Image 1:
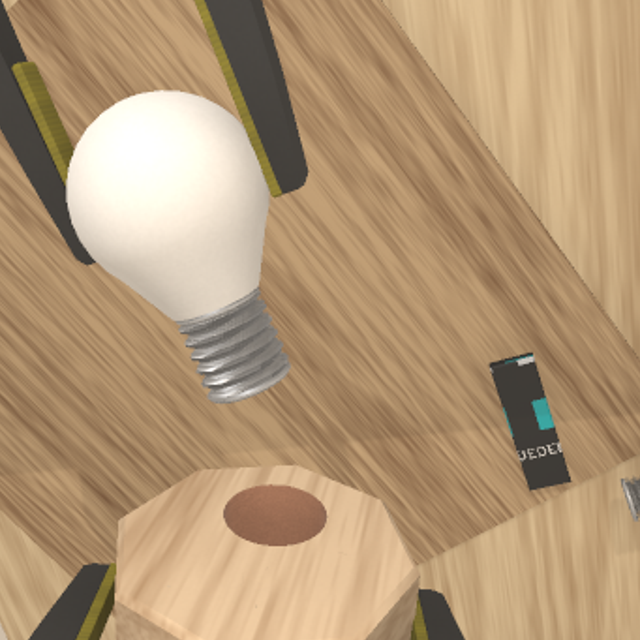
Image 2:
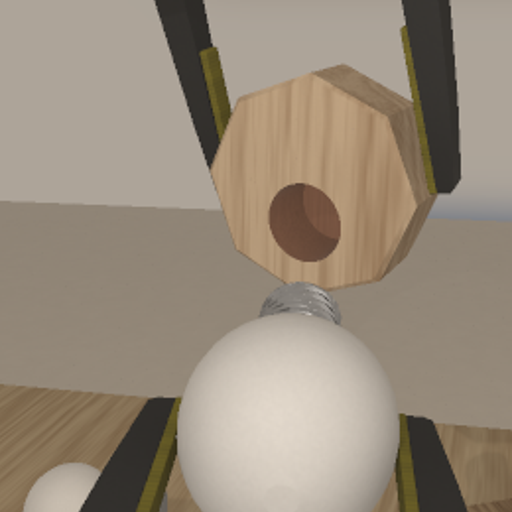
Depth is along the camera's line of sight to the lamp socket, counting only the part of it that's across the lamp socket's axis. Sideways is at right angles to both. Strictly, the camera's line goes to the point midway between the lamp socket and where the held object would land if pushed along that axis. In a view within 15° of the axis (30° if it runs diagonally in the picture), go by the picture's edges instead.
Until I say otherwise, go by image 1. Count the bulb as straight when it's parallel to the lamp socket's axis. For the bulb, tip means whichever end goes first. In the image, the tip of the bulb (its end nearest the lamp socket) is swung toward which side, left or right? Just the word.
right
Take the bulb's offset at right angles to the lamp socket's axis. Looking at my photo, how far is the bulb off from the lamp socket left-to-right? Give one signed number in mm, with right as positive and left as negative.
-5.4 mm
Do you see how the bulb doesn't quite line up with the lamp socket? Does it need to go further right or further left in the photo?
It needs to go further right.
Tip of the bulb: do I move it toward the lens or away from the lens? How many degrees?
Away from the lens, 7°
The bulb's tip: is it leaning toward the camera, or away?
toward
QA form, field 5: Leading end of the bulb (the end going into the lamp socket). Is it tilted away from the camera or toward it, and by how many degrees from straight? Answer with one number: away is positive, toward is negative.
-7°
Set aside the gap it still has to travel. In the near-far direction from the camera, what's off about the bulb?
It's too far from the camera.
